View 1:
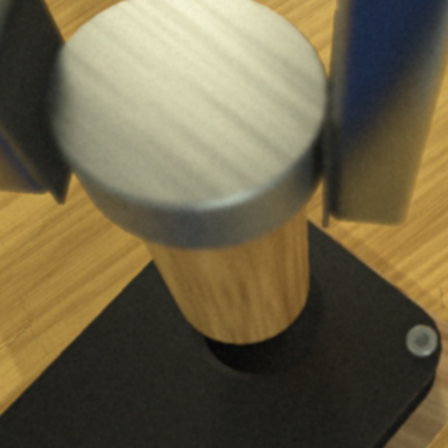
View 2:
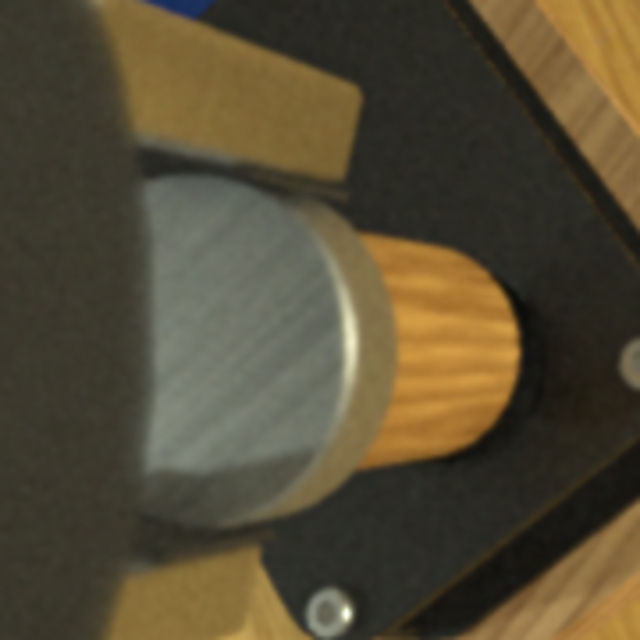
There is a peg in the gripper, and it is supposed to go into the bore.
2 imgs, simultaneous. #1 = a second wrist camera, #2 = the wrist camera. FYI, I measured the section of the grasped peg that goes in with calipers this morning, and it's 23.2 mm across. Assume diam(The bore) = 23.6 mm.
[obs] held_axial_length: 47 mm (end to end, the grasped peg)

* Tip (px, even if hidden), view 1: (244, 287)
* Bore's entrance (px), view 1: (257, 313)
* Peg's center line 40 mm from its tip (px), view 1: (202, 133)
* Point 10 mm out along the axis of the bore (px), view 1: (243, 296)
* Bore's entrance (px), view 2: (445, 362)
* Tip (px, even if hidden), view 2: (426, 351)
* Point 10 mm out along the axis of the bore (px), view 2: (404, 348)
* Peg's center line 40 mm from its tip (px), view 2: (234, 350)
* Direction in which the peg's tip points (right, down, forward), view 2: [0.31, 0.00, 0.95]
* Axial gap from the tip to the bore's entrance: 8.8 mm
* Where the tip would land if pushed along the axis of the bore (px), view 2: (461, 363)
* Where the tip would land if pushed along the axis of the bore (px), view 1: (256, 303)
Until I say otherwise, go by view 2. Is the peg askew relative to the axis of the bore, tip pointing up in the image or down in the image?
Up
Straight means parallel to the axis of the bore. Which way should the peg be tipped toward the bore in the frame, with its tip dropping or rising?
dropping
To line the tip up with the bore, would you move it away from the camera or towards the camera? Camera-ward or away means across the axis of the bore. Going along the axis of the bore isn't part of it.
Away
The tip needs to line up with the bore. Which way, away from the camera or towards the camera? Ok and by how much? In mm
Away, 2.1 mm
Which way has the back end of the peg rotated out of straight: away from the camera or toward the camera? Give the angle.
Toward the camera, 7°
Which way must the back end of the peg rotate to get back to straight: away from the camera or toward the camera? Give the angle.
Away from the camera, 7°
